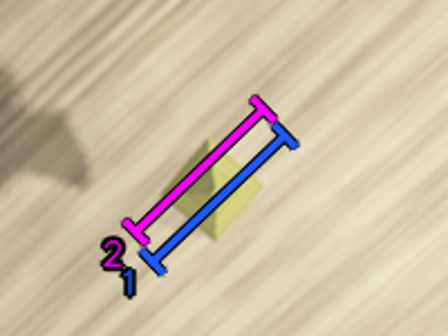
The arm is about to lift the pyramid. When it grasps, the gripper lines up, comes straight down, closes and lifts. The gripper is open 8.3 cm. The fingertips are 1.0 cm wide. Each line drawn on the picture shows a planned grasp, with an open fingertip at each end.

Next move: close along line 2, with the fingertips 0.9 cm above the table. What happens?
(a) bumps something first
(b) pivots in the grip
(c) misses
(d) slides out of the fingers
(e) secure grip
d
